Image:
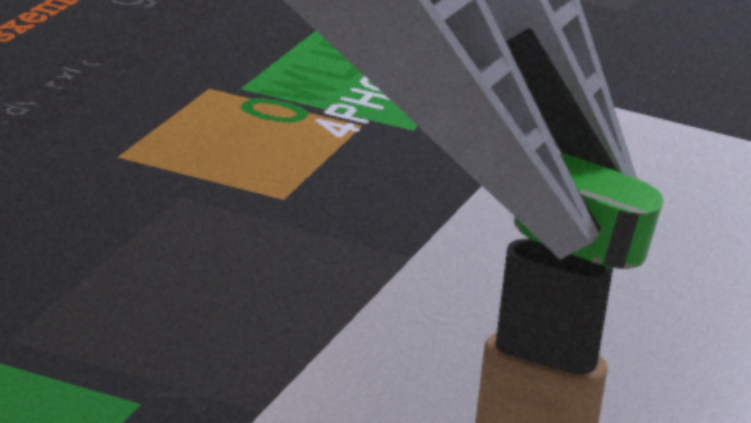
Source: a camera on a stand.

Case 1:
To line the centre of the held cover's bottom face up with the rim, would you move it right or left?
left
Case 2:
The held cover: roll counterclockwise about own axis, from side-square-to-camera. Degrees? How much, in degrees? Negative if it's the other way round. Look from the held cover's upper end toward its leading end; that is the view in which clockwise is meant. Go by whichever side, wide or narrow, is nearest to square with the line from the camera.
-9.3
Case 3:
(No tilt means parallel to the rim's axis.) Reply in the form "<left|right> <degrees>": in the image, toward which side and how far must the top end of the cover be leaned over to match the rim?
left 6.1
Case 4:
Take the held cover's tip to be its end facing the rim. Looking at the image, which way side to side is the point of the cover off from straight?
Left
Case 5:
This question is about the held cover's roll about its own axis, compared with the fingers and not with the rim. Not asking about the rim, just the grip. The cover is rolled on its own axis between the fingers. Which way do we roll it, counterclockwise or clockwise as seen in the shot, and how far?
Clockwise, 3.7°
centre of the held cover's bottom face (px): [580, 238]
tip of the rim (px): [559, 258]
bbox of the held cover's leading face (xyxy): [513, 208, 646, 270]
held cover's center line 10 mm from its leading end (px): [592, 193]
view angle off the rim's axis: 62.0°
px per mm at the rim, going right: 5.2
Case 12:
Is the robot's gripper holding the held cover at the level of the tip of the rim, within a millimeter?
no
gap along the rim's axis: 5.1 mm
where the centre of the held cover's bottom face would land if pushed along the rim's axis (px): [576, 262]
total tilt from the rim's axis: 6.1°
